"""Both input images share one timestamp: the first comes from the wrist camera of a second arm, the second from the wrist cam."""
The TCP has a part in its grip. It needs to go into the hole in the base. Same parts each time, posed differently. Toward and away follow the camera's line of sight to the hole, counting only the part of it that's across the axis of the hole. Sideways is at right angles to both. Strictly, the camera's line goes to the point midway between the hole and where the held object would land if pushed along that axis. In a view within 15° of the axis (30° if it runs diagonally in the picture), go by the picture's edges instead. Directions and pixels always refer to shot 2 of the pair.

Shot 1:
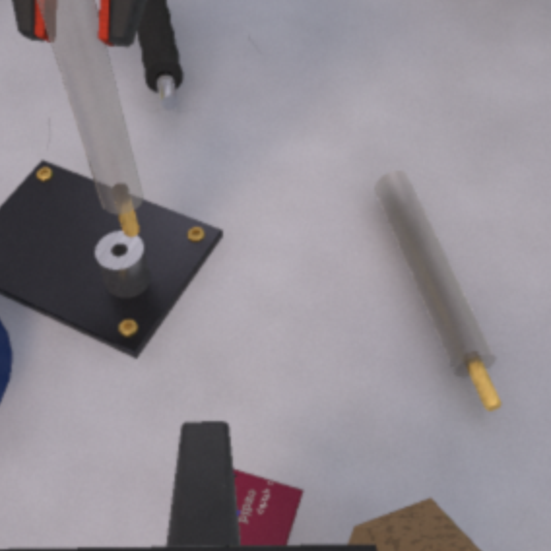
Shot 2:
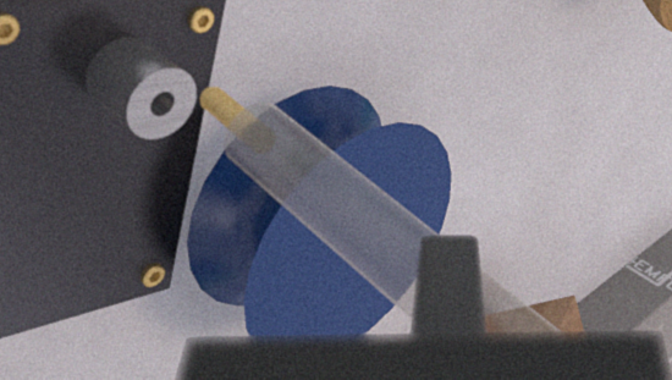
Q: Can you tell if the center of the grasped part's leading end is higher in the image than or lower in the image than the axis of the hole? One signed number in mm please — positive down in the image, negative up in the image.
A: -5

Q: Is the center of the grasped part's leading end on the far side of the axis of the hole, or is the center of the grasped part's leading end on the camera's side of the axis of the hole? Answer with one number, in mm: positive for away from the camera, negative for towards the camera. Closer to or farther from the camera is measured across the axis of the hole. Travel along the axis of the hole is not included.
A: -3
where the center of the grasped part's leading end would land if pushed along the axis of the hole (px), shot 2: (170, 68)
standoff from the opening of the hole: 11 mm

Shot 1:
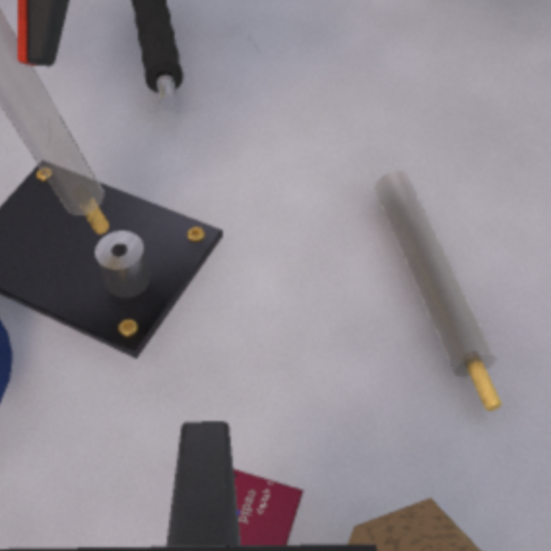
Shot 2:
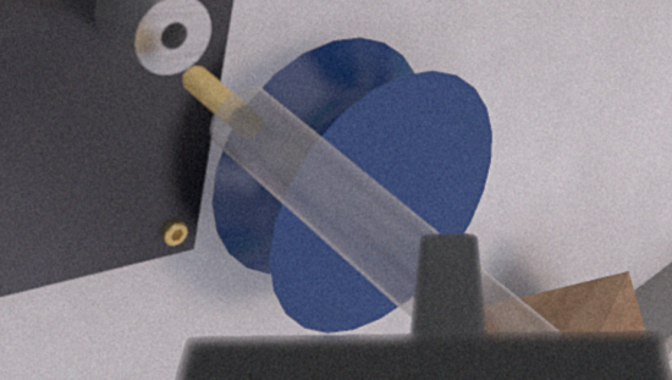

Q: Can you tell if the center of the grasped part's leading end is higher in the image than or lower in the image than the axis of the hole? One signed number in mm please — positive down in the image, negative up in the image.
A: 3

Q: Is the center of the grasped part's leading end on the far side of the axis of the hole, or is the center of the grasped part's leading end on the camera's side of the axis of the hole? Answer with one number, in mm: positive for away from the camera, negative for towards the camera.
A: 2
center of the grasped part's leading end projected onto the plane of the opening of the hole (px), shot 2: (170, 59)
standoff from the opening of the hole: 6 mm

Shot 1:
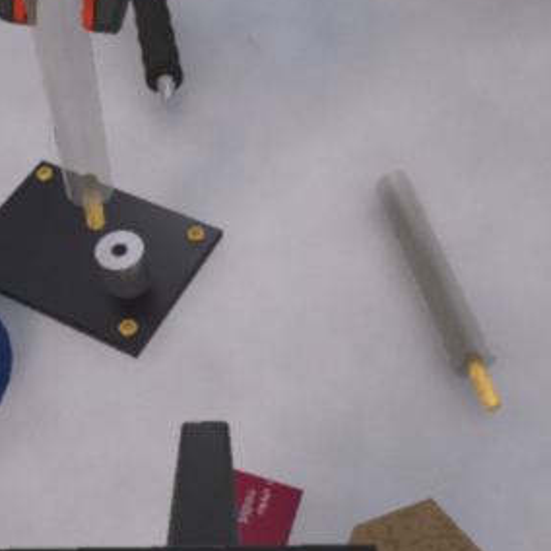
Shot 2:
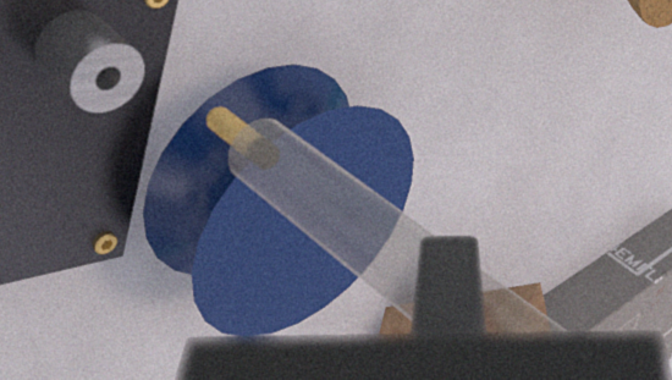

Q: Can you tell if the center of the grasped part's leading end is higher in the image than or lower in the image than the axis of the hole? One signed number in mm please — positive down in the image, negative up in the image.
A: -7

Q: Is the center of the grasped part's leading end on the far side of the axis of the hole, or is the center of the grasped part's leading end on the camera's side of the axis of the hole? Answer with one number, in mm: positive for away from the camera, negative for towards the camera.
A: 4
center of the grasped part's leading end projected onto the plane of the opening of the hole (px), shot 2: (152, 60)
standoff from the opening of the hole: 20 mm

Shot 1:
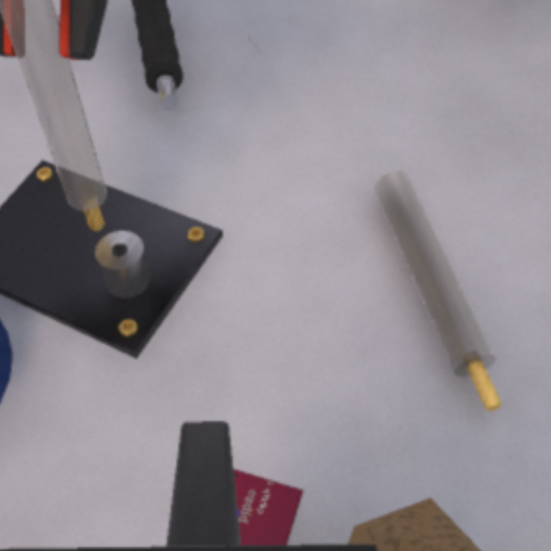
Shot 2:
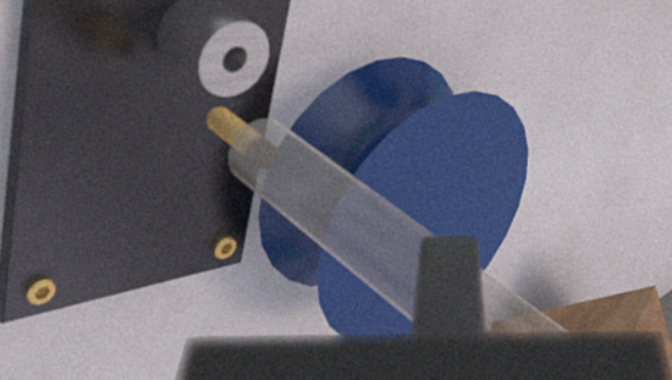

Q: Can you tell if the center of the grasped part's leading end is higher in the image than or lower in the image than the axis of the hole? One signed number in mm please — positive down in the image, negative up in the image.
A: 9
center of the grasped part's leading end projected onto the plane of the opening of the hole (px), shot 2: (209, 112)
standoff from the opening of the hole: 2 mm
